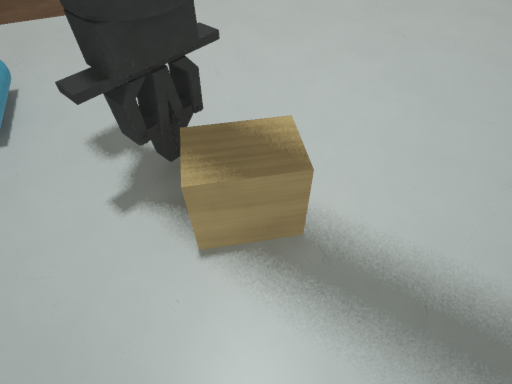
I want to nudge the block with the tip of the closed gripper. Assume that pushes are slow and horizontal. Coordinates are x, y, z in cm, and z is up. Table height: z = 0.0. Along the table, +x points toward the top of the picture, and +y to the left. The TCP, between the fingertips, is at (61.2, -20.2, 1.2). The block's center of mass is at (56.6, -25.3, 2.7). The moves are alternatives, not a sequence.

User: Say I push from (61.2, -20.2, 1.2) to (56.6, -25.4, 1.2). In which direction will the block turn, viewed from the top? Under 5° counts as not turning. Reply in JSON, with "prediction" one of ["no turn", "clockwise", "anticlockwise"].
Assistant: {"prediction": "anticlockwise"}

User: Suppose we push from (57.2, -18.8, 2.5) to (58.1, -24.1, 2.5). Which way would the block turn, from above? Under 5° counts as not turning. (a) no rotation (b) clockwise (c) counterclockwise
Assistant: b

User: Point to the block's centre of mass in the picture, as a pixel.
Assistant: (244, 183)
